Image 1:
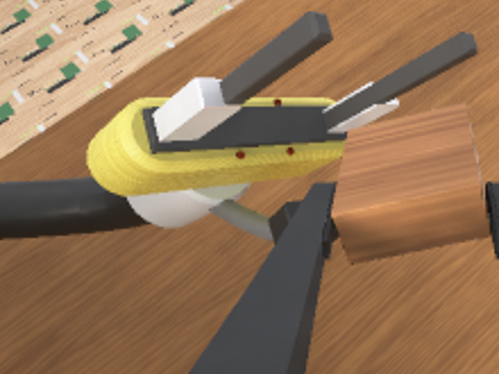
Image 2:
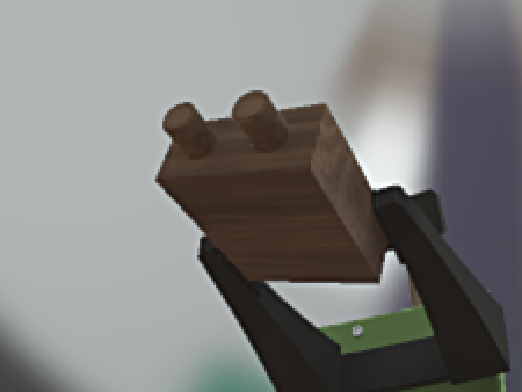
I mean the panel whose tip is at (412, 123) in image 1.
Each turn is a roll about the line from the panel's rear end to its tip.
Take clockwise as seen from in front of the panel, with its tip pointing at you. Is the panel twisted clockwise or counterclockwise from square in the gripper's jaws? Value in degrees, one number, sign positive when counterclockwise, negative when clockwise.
-14
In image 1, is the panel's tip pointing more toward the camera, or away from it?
away
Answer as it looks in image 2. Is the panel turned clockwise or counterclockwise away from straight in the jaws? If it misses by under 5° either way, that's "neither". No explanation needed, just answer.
clockwise
